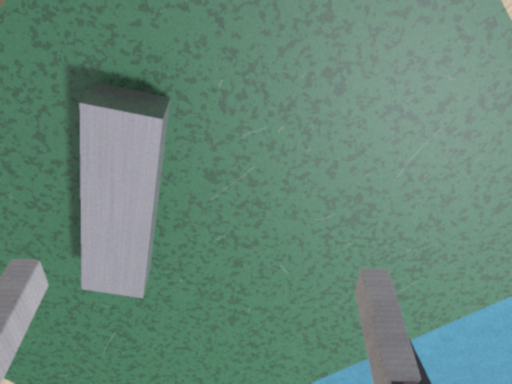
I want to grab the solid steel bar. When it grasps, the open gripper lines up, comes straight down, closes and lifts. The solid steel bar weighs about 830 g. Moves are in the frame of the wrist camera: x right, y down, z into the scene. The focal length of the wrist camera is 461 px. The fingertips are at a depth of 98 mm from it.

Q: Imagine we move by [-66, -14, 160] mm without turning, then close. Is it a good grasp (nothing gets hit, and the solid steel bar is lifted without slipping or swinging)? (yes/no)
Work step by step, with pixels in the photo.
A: Open fingertips: [58, 196] and [176, 200]
Their height above the table: 8 mm
Way in: clear.
The fingers overlap it by 15 mm from their tips.
Width at the pads: 38 mm
Once gripped, the pads press on it about 10° from head-on.
Weight: about 830 g
Center of mass: [121, 203], 1 mm horizontally from the middle of where it's gripped
The pads can hold that.
Answer: yes
